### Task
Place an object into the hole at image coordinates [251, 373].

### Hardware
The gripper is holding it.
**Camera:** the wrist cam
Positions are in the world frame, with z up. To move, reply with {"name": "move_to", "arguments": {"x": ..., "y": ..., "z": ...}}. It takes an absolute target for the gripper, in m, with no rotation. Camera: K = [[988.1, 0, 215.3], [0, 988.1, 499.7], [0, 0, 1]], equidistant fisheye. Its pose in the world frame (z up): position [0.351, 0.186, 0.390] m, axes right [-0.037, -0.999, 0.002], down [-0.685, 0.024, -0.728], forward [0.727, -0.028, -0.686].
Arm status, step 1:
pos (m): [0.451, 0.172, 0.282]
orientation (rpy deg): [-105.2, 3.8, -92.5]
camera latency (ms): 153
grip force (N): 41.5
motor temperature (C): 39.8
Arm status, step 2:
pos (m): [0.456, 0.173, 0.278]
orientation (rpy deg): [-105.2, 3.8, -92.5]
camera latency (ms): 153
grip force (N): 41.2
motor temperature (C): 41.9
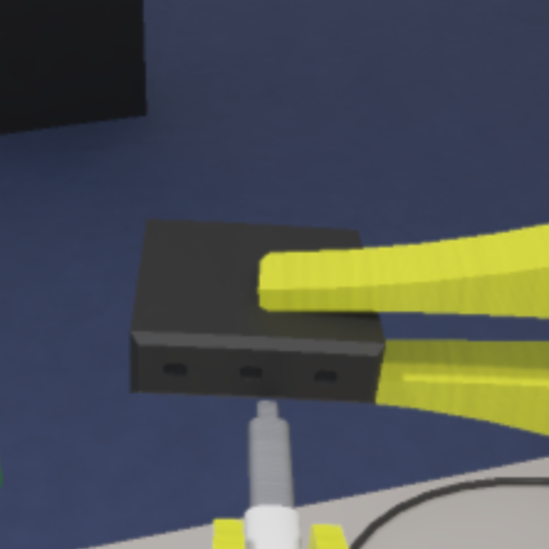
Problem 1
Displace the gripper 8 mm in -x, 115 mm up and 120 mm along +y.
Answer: {"name": "move_to", "arguments": {"x": 0.448, "y": 0.293, "z": 0.393}}
